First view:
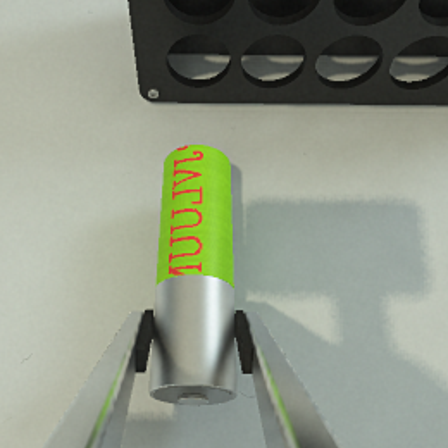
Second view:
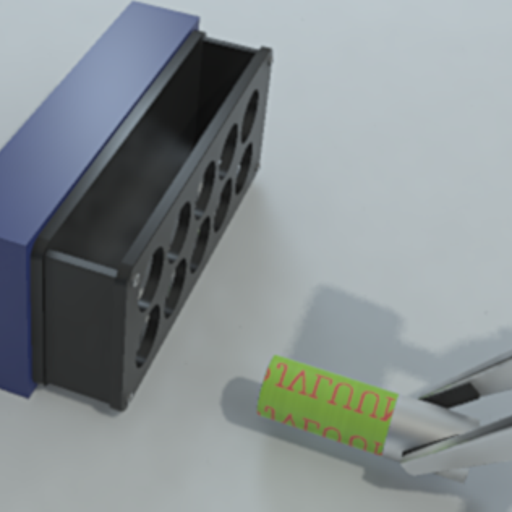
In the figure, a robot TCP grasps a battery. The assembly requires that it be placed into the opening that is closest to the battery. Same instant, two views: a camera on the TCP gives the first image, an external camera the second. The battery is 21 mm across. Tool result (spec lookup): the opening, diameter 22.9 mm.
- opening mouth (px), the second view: (148, 336)
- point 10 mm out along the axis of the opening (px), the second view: (175, 344)
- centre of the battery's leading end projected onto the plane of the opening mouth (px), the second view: (147, 345)
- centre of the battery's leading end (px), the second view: (265, 384)
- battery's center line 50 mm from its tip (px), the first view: (194, 316)
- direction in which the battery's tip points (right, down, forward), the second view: [-0.93, -0.25, 0.27]
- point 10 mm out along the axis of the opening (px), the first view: (198, 81)
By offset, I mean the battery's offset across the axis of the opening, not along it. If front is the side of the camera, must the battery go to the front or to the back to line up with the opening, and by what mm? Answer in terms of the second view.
To the front, 3.7 mm.
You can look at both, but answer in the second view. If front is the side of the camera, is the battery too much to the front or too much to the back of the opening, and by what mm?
Too much to the back, 3.7 mm.
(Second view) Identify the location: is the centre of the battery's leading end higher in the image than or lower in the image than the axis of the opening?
lower
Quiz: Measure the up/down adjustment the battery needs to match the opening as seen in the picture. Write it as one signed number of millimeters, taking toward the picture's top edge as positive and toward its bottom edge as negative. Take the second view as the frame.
+3.3 mm
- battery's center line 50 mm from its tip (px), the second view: (411, 431)
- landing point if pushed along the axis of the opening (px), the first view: (198, 73)
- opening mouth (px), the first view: (198, 62)
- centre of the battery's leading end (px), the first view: (197, 166)
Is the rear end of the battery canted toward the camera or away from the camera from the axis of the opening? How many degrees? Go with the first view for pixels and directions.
0°
